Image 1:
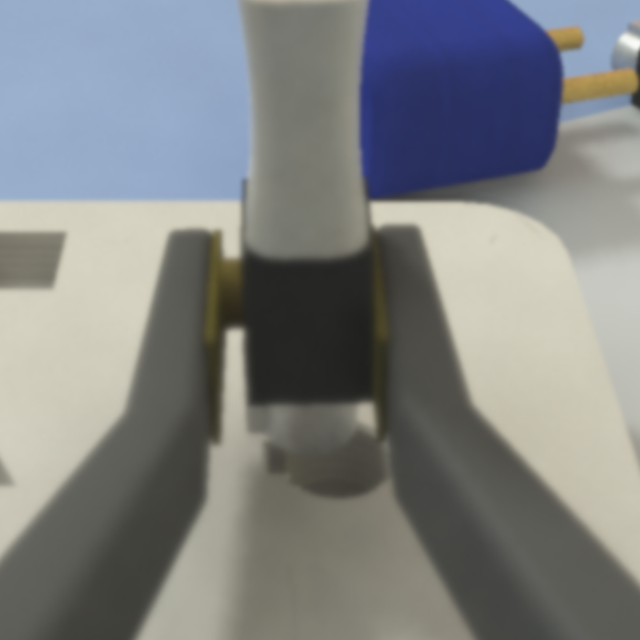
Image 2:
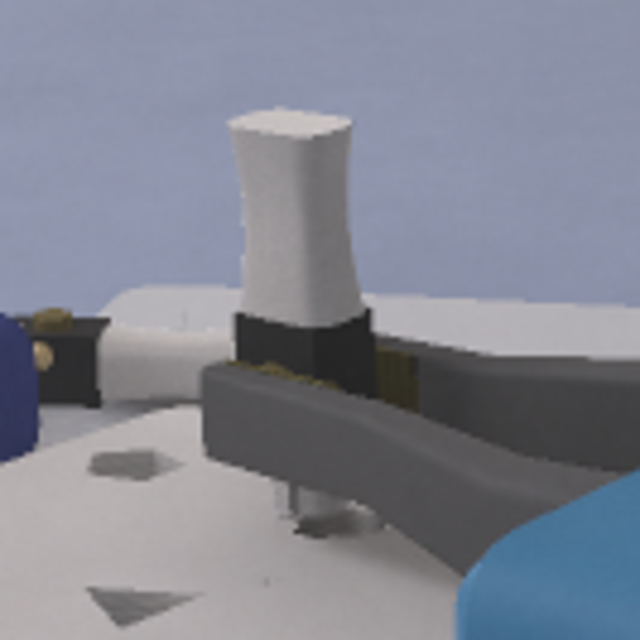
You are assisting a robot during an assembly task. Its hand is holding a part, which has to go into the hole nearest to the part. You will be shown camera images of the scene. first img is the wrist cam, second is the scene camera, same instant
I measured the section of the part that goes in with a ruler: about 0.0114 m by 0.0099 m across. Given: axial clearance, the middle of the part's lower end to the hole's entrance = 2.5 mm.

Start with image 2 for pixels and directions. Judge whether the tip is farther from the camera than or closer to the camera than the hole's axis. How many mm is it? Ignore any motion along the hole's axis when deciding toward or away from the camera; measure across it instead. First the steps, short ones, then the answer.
Image 2: tip at (315, 503), hole at (342, 520)
Image 1: tip at (309, 424), hole at (336, 457)
Let g be the gap along the axis, d the offset away from image 2's camera, and s the offset to the right in image 2
s ≈ -3.5 mm
In image 2 it looks 2.1 mm out along the axis: 0.95 g + 0.32 d = 2.1
In image 1 it looks -2.9 mm across the axis (right is positive): 0.73 d + 0.69 s = -2.9
Solving: g = 2.4 mm, d = -0.7 mm
Final answer: closer, 0.7 mm
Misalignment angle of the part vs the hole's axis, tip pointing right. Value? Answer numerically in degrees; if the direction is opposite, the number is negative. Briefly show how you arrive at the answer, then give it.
Tip at (315, 503)
50 mm back along its center line: (290, 126)
If it were straight, that would be at (295, 123)
The difference has a component of 5.7 px left
At about 7.86 px/mm, that's 5.7 / 7.86 = 0.7 mm
Its rear end leans asin(0.7 / 50) = 1° that way, so its tip points right
Final answer: 1
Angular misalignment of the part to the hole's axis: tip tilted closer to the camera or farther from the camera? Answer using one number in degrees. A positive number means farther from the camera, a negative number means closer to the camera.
2
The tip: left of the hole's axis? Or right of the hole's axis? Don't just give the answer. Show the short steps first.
Tip at (315, 503), hole at (342, 520)
Gap along the axis ≈ 2.5 mm
Pushed straight in, it lands at (315, 522)
Its miss has a component of 27.0 px left
Scale that way ≈ 7.82 px/mm
Offset = 27.0 / 7.82 = 3.5 mm
Final answer: left
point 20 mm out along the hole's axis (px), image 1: (342, 297)
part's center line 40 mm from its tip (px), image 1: (303, 76)
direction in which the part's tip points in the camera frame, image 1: [0.02, 0.86, 0.52]
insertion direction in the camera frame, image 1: [-0.01, 0.86, 0.51]
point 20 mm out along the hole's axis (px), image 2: (335, 369)
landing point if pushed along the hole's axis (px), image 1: (309, 443)
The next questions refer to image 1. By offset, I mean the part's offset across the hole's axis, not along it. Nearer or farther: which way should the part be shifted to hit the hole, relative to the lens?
Nearer
